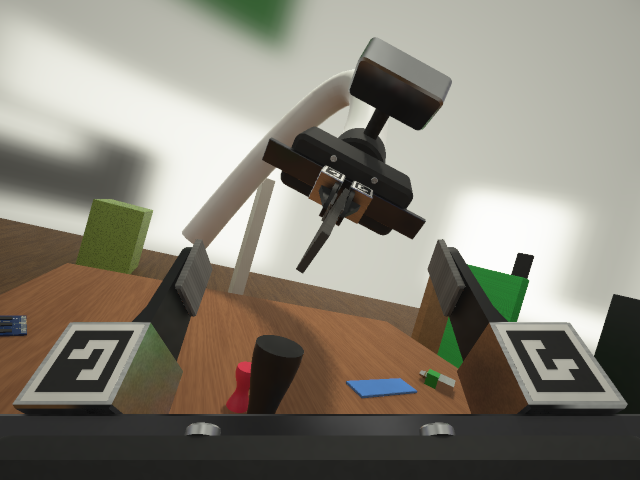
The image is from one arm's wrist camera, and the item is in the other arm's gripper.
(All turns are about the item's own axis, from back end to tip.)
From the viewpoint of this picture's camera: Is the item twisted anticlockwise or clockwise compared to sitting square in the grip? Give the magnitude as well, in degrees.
6° clockwise
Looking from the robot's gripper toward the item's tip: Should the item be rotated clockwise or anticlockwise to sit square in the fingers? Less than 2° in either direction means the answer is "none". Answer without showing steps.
Clockwise
